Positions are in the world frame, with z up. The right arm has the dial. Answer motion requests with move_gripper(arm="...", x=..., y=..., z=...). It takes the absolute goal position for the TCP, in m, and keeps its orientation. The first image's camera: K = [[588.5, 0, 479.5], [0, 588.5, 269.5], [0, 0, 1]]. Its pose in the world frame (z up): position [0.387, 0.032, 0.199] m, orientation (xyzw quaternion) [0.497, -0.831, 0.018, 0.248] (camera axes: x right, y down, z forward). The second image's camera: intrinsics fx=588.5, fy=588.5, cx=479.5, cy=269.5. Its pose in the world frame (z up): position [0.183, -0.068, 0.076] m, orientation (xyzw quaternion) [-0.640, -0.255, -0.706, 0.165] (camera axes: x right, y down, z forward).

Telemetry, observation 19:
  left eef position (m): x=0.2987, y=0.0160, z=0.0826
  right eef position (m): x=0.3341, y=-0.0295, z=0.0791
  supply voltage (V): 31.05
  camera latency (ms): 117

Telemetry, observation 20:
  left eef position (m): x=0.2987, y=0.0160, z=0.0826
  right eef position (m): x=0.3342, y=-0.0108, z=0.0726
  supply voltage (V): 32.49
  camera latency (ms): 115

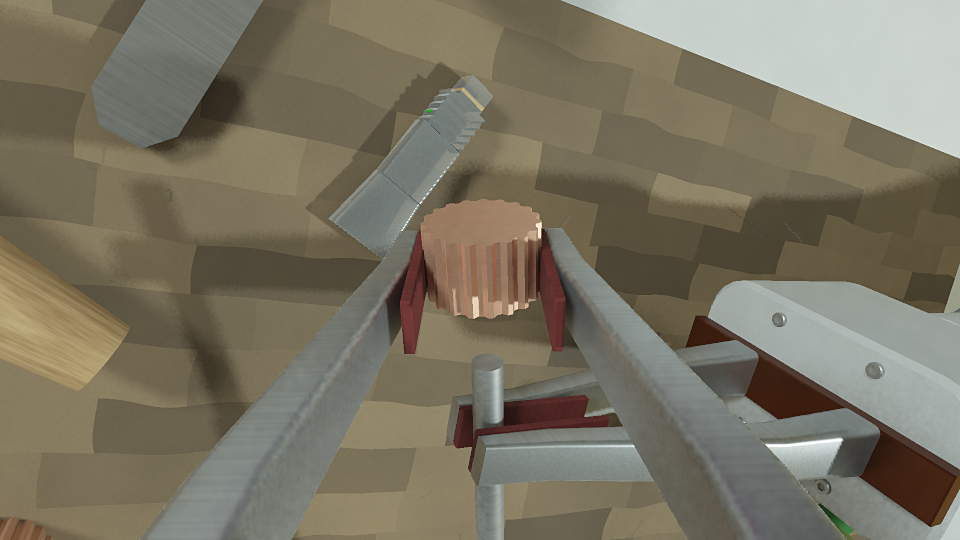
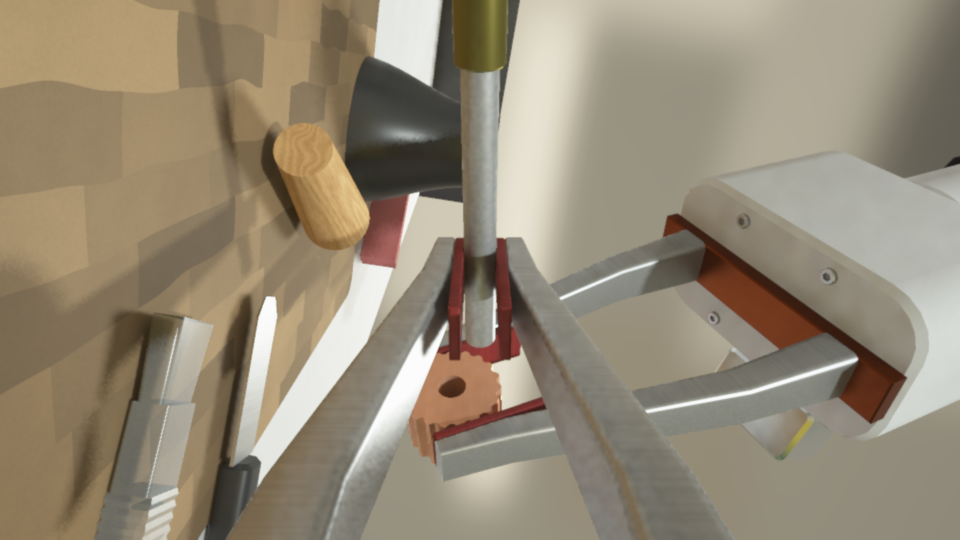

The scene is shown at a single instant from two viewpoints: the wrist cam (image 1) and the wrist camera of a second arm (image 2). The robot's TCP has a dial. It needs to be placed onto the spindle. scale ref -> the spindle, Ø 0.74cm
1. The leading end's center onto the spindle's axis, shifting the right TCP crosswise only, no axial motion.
move_gripper(arm="right", x=0.3342, y=-0.0076, z=0.0799)
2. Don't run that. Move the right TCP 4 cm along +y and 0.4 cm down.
move_gripper(arm="right", x=0.3342, y=0.0292, z=0.0686)
